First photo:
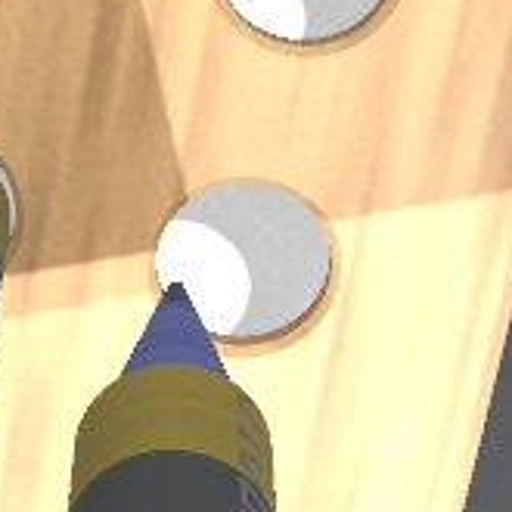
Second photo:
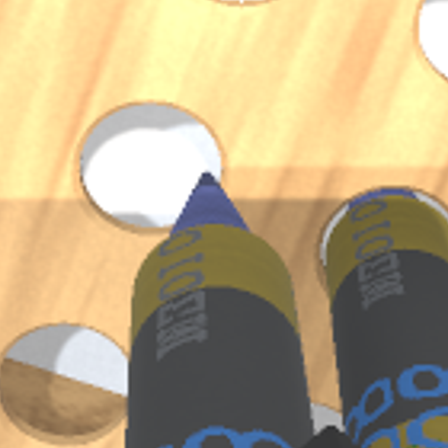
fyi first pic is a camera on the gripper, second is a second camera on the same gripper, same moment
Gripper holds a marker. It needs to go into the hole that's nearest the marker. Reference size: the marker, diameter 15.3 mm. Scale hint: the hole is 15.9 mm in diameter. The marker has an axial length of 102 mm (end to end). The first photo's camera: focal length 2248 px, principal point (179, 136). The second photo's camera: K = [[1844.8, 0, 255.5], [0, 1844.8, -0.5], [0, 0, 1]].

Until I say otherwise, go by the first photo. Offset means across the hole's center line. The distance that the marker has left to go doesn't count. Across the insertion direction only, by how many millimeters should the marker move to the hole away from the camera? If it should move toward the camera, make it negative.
-1 mm

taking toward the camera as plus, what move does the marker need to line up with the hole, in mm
+1 mm

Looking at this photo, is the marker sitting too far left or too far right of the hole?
It's sitting too far left.

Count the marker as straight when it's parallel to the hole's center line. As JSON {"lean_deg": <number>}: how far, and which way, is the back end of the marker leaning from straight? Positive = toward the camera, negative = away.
{"lean_deg": -2}

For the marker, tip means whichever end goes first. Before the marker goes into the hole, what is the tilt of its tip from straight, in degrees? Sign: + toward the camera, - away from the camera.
+2°

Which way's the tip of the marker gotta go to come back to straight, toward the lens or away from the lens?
Away
